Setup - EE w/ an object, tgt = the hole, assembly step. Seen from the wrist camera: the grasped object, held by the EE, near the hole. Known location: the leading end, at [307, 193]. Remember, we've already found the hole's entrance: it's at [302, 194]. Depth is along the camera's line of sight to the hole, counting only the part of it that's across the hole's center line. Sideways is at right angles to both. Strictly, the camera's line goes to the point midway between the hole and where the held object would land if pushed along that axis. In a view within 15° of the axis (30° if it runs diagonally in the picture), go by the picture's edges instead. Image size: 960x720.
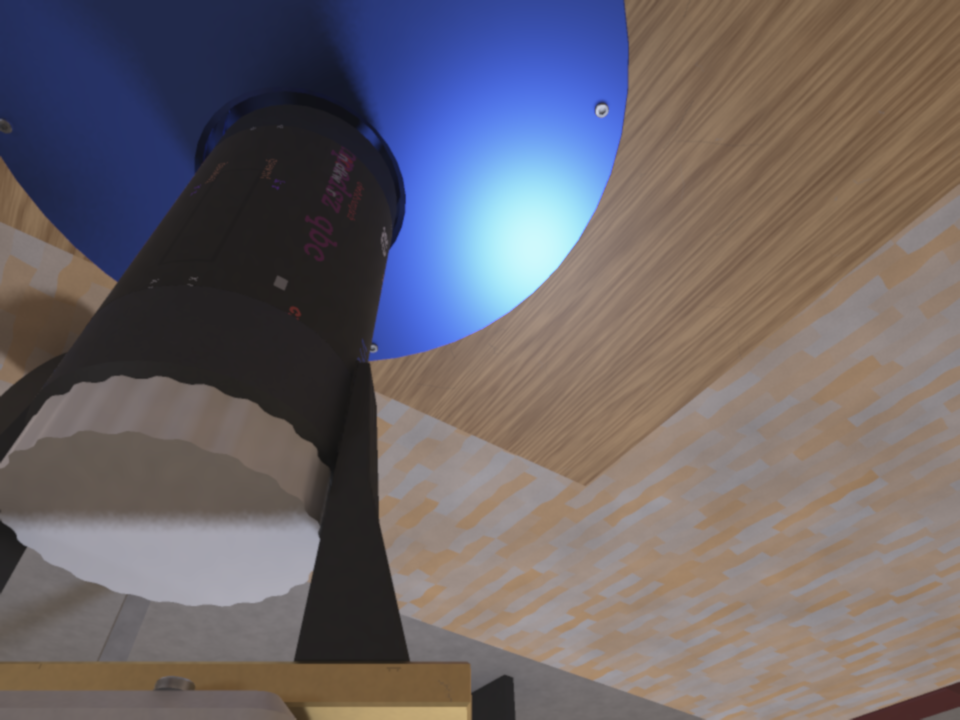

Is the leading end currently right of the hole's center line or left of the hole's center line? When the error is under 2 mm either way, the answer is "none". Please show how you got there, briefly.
Leading end at [307, 193], hole at [302, 194]
Gap along the axis ≈ 1.2 mm
Pushed straight in, it lands at [307, 192]
Its miss has a component of 3.9 px right
Scale that way ≈ 3.19 px/mm
Offset = 3.9 / 3.19 = 1.2 mm
Final answer: none
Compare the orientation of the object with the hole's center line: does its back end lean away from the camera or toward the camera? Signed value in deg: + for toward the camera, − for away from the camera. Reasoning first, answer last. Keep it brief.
If it were straight, the object would be seen about 29° from end-on
It's seen about 31° from end-on
Its back end leans 31 - 29 = 2° away from the camera, so its leading end points toward the camera
Final answer: -2
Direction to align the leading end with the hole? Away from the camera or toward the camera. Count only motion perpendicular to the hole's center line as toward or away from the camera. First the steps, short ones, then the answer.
Leading end at [307, 193], hole at [302, 194]
Gap along the axis ≈ 1.2 mm
Pushed straight in, it lands at [307, 192]
Its miss has a component of 4.9 px toward the camera
Scale that way ≈ 2.65 px/mm
Offset = 4.9 / 2.65 = 1.8 mm
Final answer: away
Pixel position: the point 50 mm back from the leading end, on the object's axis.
[270, 281]
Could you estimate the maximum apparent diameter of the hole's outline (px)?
209 px
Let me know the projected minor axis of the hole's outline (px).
172 px
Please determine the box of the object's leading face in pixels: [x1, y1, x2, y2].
[220, 109, 391, 264]
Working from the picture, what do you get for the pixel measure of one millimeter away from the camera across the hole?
2.6
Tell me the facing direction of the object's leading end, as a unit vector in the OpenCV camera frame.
[0.00, -0.68, 0.73]
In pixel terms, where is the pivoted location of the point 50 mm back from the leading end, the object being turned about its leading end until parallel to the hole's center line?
[272, 275]
